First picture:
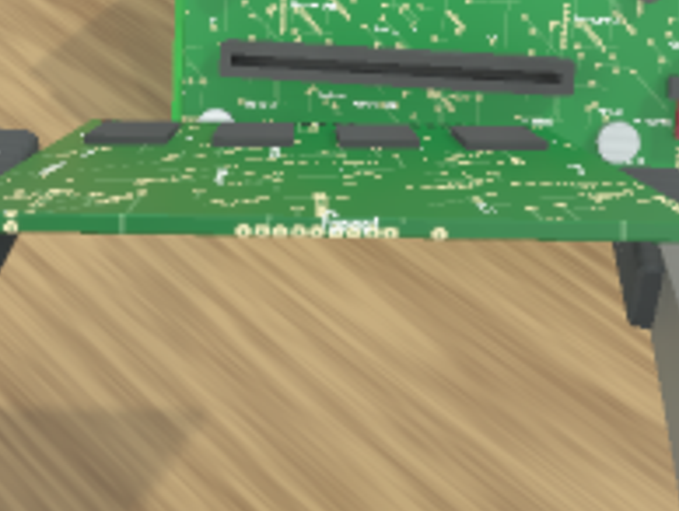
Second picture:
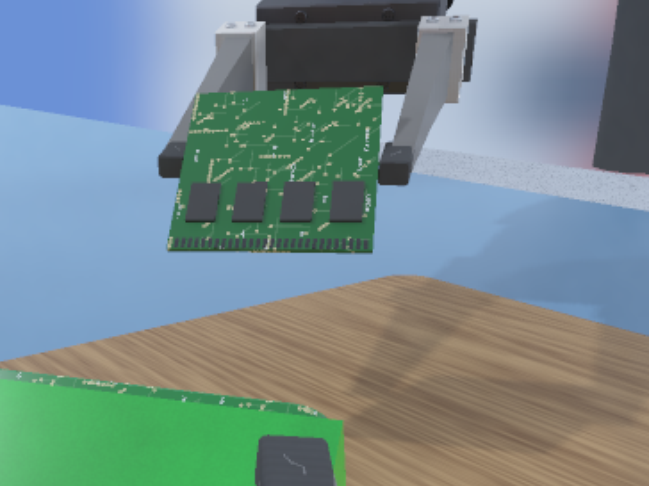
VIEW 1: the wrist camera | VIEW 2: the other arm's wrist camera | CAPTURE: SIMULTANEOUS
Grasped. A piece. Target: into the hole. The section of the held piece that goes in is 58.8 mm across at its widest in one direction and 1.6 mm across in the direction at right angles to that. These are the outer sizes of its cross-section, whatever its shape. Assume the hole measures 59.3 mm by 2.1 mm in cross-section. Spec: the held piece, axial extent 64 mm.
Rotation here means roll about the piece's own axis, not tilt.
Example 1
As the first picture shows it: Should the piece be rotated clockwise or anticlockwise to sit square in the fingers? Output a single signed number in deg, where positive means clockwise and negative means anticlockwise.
2
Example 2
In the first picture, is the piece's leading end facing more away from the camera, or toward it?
away
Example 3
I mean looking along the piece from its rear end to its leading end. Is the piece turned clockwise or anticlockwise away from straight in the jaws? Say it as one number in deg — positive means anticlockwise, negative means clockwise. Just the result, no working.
2
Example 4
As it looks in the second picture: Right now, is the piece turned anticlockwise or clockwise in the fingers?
clockwise
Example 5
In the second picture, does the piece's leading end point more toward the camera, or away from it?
toward
